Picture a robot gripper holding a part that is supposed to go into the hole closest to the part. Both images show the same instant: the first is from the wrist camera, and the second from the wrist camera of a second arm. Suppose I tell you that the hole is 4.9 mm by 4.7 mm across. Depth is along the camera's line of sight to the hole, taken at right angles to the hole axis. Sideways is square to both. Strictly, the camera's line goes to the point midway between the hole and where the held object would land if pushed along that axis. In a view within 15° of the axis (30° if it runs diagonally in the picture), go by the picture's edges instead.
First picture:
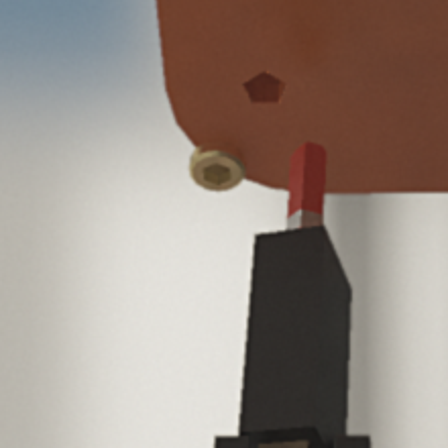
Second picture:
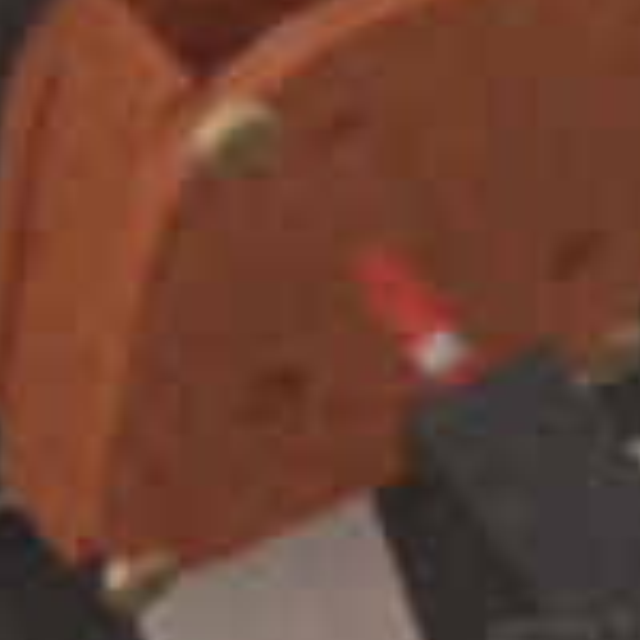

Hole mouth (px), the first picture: (265, 89)
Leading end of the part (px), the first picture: (310, 149)
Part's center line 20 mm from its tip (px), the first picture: (302, 297)
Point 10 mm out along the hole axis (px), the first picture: (262, 148)
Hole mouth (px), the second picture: (338, 132)
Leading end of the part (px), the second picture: (366, 258)
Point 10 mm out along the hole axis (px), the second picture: (421, 219)
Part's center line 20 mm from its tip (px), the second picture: (508, 447)
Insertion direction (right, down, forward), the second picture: [-0.50, -0.63, 0.59]
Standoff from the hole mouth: 7.8 mm
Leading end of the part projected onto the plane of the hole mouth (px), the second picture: (303, 190)
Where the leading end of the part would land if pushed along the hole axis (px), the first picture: (311, 104)

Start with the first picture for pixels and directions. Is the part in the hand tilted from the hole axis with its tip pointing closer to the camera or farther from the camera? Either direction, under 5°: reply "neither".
Closer

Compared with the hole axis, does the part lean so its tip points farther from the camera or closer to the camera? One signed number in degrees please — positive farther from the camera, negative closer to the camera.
-8

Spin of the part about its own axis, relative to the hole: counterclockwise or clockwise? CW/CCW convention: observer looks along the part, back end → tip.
Counterclockwise

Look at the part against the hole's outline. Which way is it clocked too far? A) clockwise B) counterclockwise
B

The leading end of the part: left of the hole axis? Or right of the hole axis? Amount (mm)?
5.4 mm right

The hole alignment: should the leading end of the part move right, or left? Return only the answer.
Left

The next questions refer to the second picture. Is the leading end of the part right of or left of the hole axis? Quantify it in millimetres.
4.9 mm left

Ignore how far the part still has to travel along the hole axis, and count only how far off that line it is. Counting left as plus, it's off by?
4.9 mm

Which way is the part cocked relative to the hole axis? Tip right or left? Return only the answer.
Right

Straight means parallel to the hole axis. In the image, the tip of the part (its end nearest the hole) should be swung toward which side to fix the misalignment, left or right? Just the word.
left
